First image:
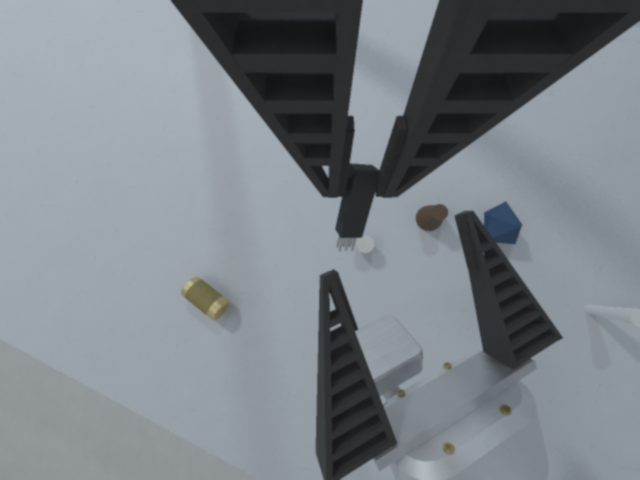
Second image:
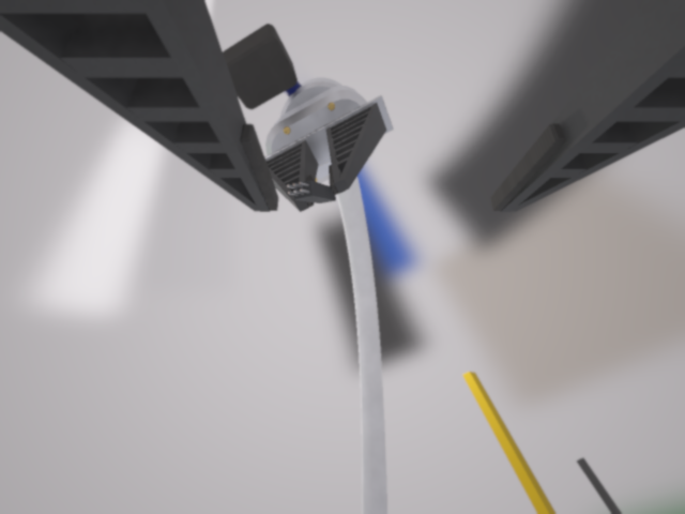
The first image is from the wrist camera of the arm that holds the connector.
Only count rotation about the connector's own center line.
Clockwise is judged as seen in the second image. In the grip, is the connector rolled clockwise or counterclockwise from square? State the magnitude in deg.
16° clockwise
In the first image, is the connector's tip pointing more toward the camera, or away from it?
away
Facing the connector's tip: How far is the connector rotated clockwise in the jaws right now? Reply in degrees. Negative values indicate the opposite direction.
16
